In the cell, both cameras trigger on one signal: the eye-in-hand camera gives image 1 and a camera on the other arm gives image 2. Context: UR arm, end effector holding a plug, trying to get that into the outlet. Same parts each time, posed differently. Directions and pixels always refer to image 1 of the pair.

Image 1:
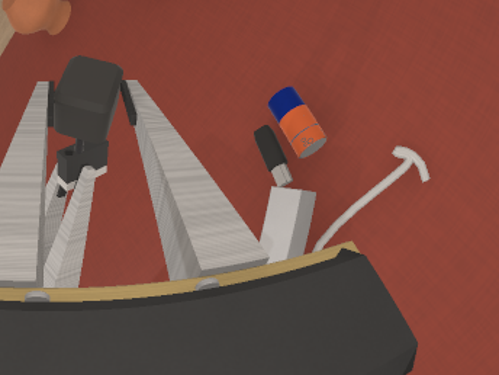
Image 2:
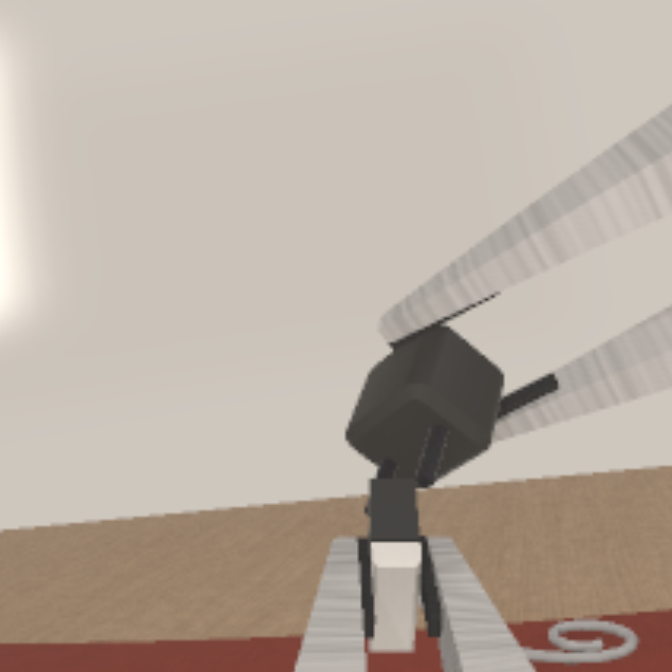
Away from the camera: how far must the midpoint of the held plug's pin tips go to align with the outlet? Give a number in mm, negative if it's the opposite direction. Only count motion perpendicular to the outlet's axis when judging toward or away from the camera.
2.1

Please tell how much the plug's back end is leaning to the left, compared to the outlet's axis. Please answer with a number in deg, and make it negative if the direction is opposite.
-3

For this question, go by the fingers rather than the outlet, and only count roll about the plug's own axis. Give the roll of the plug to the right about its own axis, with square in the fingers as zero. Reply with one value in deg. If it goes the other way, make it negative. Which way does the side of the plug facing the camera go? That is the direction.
-19

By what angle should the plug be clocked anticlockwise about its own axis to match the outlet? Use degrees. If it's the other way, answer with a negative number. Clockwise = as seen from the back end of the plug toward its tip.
-38

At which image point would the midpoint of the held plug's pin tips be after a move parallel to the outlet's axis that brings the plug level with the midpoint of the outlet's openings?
(83, 148)

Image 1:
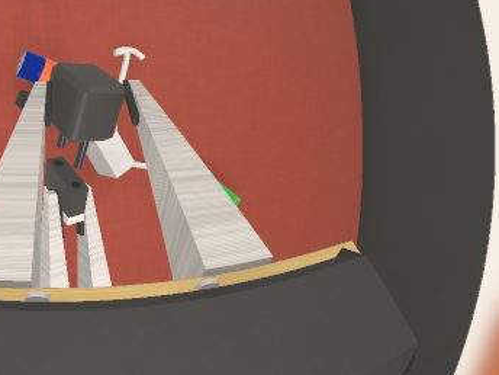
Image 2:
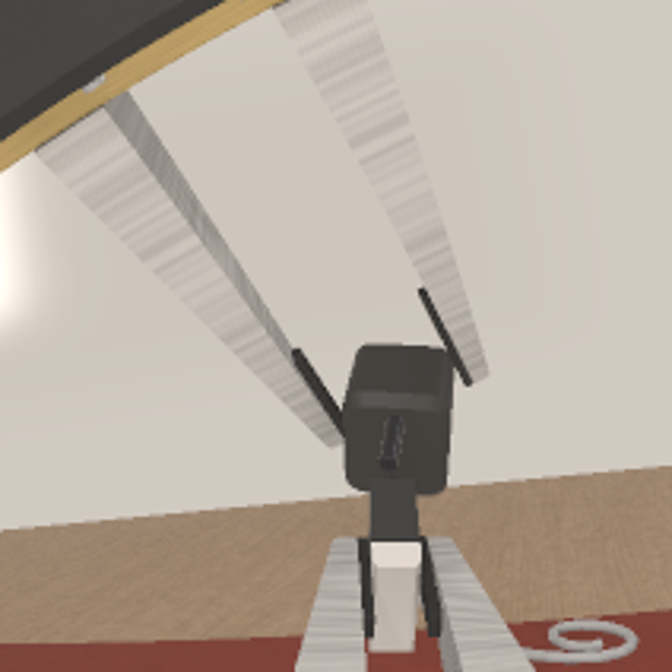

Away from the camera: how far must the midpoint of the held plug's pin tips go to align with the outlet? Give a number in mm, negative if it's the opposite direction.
-0.2

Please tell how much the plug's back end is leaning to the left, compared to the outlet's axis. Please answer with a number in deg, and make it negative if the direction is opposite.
-6

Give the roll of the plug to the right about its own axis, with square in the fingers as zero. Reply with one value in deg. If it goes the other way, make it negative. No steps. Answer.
26

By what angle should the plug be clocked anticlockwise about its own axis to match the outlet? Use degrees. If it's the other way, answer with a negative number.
1

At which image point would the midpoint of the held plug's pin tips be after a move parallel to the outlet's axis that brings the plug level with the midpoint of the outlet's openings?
(66, 172)

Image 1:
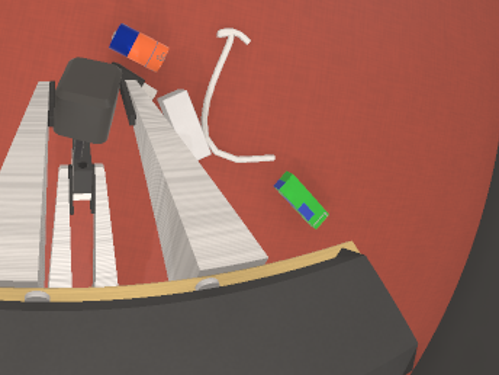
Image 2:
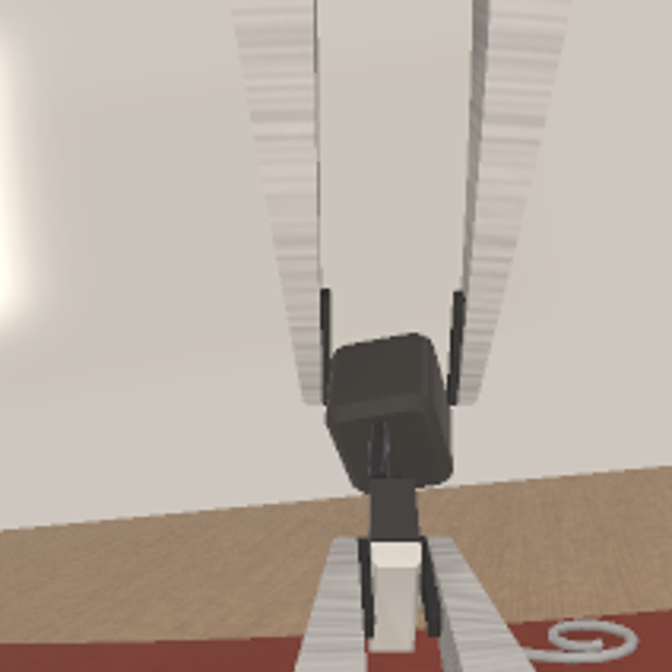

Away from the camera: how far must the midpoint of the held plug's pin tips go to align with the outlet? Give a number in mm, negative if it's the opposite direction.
0.0

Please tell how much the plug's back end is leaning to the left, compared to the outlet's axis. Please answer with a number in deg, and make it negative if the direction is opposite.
-4

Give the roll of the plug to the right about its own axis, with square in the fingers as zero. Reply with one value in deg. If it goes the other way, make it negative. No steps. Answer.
-16

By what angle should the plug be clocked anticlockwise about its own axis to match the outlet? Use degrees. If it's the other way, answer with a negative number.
16

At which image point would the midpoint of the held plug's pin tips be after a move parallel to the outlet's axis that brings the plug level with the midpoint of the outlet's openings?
(81, 152)
